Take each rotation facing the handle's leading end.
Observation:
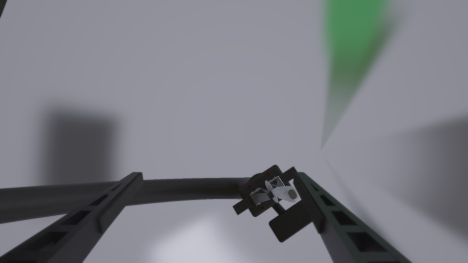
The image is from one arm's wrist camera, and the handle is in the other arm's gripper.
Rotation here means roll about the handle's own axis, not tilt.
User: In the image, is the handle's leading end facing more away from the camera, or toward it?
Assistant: toward
